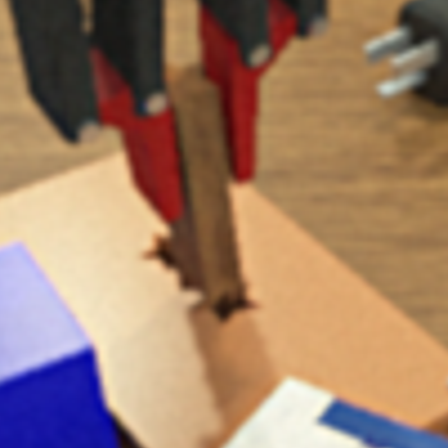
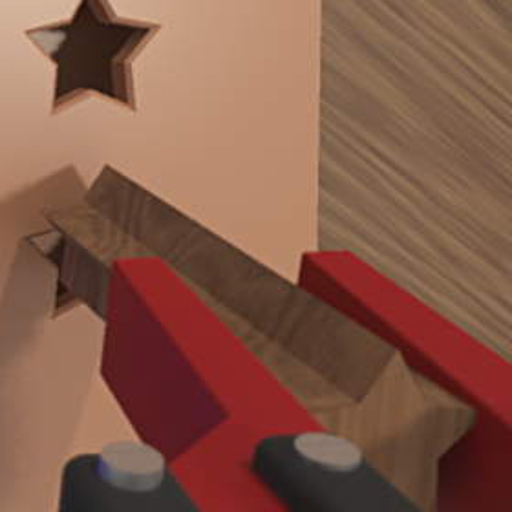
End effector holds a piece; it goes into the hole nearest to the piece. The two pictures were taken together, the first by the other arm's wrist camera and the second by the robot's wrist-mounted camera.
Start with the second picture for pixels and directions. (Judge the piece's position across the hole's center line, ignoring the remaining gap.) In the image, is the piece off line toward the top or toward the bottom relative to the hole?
Toward the top
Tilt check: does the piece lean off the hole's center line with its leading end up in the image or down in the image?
Up
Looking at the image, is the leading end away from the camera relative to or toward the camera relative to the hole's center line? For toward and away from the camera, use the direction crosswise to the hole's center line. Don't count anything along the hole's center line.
Toward
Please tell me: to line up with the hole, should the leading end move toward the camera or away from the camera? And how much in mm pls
Away, 2.2 mm
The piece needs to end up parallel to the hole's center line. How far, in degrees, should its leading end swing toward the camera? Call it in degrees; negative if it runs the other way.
3
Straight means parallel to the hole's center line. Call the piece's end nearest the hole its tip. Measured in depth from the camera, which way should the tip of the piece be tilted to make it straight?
Toward the camera
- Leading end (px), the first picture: (212,281)
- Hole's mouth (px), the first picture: (225,300)
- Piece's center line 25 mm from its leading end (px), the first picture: (201,211)
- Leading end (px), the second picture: (101,228)
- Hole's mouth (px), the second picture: (93,255)
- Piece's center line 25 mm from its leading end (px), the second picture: (185,291)
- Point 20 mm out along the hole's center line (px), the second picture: (173,283)
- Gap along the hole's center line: 3.8 mm
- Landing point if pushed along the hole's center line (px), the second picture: (88,224)
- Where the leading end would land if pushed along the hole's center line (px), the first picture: (214,293)
